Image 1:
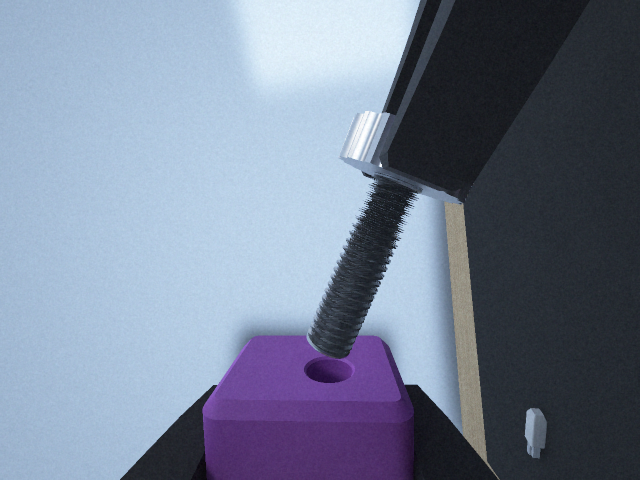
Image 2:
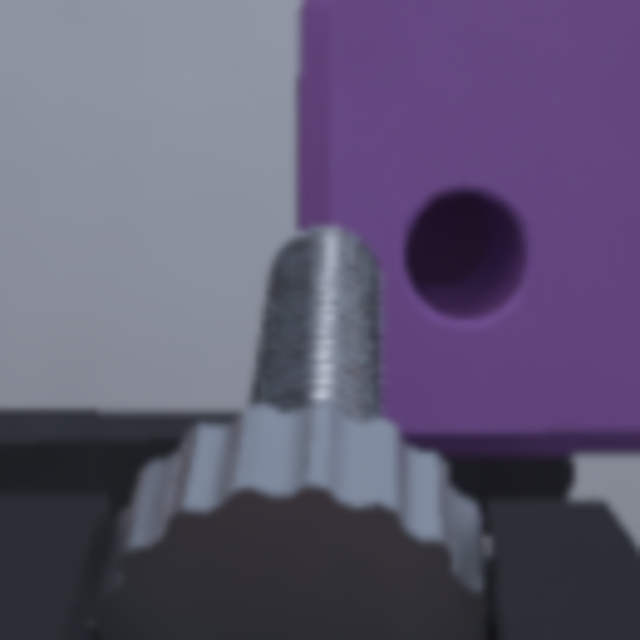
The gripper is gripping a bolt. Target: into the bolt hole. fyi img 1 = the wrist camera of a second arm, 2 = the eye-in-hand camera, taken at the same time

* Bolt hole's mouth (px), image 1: x=329, y=368
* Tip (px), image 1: x=327, y=344
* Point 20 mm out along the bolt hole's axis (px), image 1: x=327, y=273
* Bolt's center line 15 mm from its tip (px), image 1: x=362, y=263
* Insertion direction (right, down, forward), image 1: [0.02, 1.00, 0.09]
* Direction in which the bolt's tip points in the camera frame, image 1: [-0.36, 0.91, 0.18]
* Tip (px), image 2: x=325, y=275
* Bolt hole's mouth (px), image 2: x=466, y=256
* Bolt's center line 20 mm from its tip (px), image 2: x=310, y=461
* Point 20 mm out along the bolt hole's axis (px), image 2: x=509, y=292
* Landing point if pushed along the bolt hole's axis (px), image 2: x=319, y=258
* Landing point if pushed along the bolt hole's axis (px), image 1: x=328, y=403

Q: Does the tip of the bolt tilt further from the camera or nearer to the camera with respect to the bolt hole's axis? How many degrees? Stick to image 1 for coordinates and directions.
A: 6° further

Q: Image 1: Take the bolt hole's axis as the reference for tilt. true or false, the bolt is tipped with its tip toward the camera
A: false

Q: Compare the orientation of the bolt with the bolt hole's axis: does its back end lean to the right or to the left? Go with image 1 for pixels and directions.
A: Right

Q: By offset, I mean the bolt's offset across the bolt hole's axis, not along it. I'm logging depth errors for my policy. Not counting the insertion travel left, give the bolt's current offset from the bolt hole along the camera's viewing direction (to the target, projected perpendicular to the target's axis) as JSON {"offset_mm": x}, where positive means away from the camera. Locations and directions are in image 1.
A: {"offset_mm": -11.3}

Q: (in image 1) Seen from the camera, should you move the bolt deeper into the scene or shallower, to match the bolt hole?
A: Deeper
